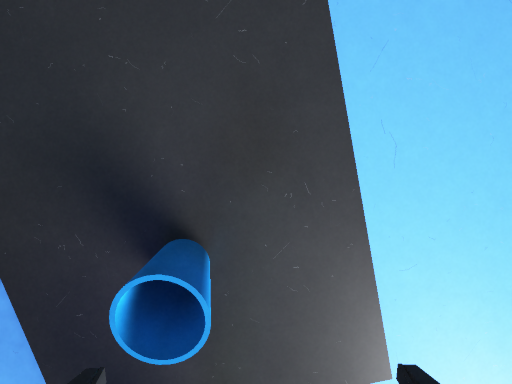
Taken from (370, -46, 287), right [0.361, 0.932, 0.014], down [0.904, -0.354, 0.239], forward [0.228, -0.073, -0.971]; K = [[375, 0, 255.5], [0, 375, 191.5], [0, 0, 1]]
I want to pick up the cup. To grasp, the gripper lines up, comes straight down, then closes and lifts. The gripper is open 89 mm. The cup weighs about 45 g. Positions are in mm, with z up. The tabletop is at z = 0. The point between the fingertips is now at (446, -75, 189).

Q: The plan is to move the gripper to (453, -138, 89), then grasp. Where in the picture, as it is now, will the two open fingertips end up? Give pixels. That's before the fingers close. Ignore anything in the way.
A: (77, 295) and (231, 293)

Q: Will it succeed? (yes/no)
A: no

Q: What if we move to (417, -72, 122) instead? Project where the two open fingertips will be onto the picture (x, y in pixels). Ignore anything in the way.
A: (138, 218) and (331, 217)

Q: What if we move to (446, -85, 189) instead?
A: (76, 383) and (365, 379)

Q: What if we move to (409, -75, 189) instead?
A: (49, 270) and (363, 267)
